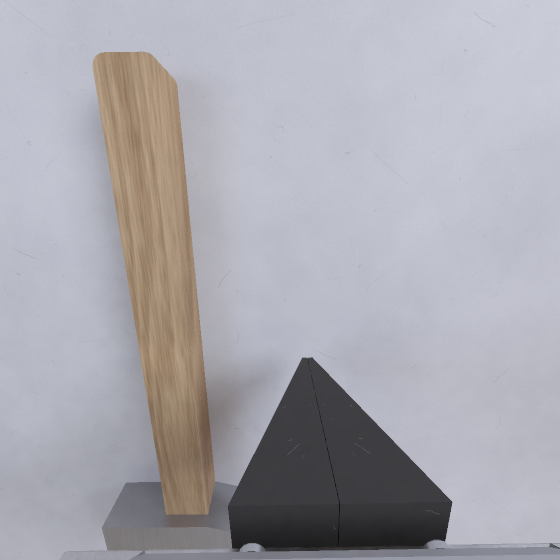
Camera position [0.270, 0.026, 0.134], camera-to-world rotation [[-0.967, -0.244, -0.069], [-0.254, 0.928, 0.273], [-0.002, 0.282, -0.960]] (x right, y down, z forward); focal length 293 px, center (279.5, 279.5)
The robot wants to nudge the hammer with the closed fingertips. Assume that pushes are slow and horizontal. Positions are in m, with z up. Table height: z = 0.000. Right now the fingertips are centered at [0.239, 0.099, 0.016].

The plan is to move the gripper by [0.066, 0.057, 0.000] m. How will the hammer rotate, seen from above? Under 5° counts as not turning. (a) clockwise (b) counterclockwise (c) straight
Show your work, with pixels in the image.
The push goes from [307, 371] to [147, 437].
In the image, it goes mostly left.
The center of mass is at [184, 499]. Projected to the push's height, it's at [182, 506].
The push's line passes above the center of mass.
Pushing left, above the center of mass, turns it counterclockwise.
Answer: b

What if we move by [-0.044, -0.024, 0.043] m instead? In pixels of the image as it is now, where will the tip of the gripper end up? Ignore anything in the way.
[477, 417]

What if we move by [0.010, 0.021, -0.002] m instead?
[275, 401]

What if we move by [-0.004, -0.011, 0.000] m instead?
[322, 351]

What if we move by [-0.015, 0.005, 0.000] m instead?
[334, 388]

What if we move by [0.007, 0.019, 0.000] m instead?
[281, 401]
